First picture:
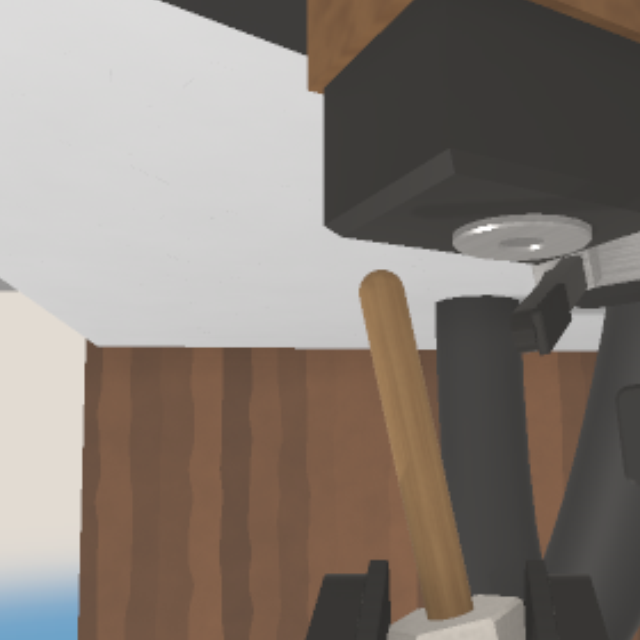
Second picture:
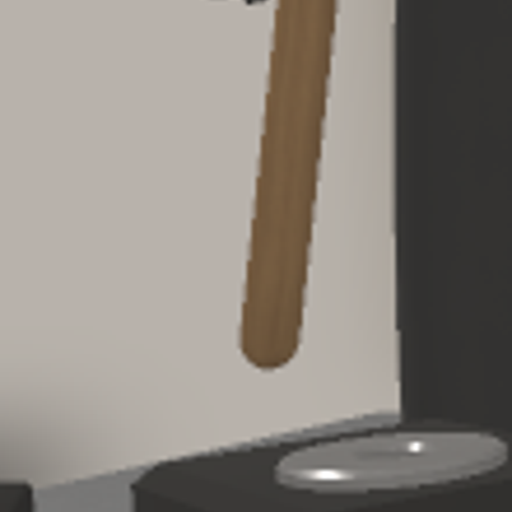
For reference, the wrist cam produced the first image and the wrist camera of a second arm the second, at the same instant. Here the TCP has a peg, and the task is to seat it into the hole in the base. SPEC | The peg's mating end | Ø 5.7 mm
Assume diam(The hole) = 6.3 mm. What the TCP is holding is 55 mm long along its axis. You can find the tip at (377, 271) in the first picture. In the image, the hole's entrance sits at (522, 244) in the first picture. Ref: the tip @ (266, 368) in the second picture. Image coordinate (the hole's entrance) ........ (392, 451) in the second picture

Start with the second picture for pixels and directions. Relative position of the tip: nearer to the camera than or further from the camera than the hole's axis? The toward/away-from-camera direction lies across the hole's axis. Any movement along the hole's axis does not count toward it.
Further

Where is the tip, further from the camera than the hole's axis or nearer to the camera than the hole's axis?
Further

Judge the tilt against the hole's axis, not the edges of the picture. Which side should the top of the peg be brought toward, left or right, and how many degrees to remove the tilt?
Left, 9°

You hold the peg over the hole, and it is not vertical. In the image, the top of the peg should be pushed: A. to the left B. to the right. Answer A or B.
A

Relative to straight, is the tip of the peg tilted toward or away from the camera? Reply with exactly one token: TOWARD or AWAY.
AWAY

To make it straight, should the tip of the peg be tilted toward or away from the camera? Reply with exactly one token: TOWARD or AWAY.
TOWARD
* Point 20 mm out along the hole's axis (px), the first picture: (526, 387)
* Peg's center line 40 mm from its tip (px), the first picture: (446, 592)
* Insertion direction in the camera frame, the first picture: [-0.02, -0.99, 0.10]
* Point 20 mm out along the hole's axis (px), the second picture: (378, 215)
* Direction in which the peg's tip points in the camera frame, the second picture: [-0.11, 0.99, 0.01]
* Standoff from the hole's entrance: 0.0058 m
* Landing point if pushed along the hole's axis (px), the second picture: (269, 429)
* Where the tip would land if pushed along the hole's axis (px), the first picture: (376, 225)
